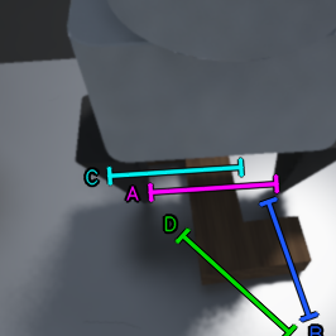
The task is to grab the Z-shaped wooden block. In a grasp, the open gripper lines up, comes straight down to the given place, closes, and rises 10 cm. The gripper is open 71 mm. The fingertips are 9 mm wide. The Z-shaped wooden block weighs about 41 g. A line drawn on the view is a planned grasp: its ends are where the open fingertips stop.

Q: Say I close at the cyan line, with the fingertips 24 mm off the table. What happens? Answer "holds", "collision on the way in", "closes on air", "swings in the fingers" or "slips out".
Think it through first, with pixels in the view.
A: Open fingertips: (109, 175) and (241, 167)
Way in: clear.
Between the pads: nothing. They close 7 mm short of it.
Answer: closes on air
